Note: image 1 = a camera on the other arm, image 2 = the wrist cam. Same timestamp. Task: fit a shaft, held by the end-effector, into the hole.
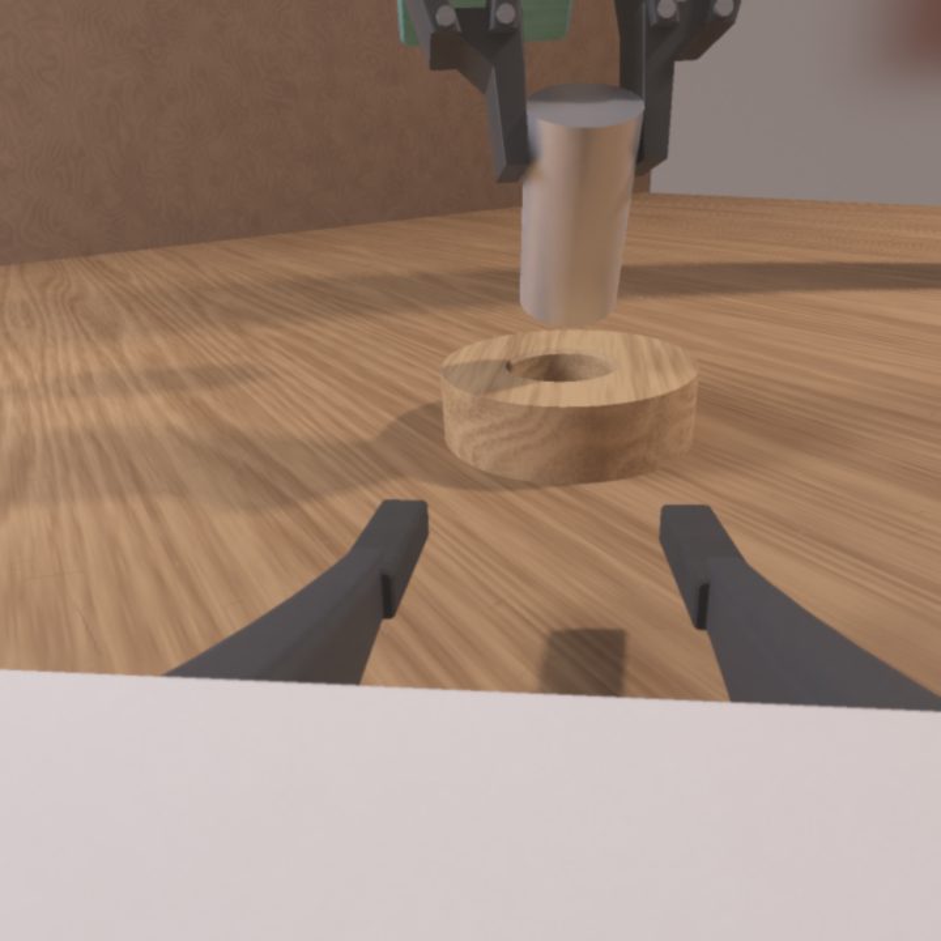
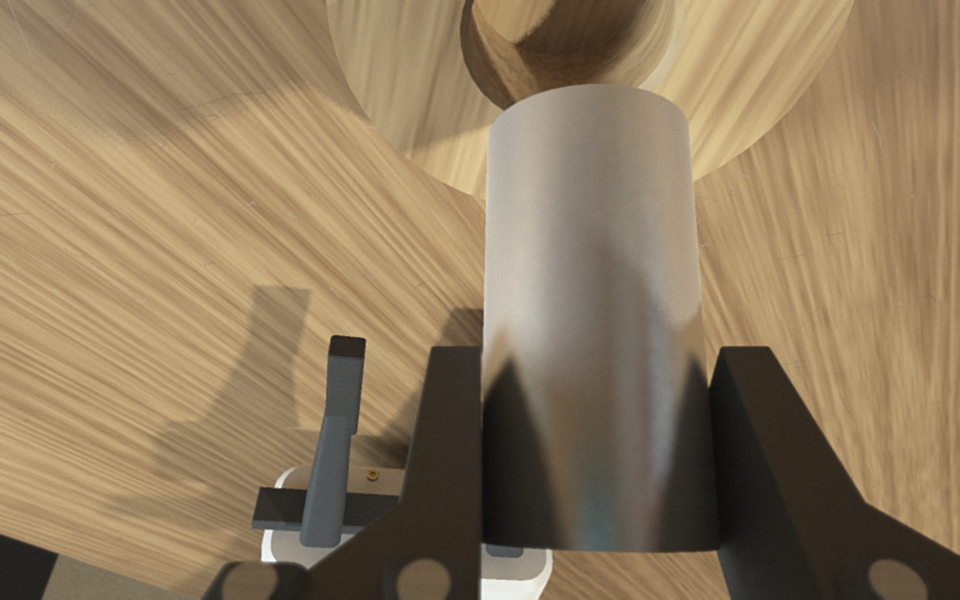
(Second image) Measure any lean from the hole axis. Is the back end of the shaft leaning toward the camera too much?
No
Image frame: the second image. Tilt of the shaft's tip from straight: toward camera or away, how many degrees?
Toward, 21°
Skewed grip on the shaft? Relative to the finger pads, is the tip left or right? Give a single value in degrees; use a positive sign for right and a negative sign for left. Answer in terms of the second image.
+1
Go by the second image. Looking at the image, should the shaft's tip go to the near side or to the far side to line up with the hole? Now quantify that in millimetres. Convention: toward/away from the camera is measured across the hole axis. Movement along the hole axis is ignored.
Near side, 4.3 mm
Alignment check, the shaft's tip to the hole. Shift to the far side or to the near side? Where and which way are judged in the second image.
Near side
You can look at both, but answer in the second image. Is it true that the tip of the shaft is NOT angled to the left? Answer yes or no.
yes
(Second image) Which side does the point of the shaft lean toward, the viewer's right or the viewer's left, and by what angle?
The viewer's right, 5°
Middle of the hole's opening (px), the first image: (561, 364)
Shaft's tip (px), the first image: (567, 298)
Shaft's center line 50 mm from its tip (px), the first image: (581, 141)
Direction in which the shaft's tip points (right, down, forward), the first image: [0.03, 0.68, 0.73]
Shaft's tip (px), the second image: (586, 141)
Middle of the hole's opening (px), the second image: (572, 35)
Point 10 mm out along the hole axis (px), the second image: (576, 69)
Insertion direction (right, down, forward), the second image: [0.01, -0.78, 0.62]
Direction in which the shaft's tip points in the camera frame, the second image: [0.02, -0.96, 0.28]
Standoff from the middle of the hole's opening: 23.2 mm
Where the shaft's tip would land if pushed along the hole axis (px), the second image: (574, 57)
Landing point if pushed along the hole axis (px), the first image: (566, 367)
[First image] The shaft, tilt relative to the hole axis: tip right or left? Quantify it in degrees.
Left, 4°
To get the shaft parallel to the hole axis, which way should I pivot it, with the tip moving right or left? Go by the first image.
Right
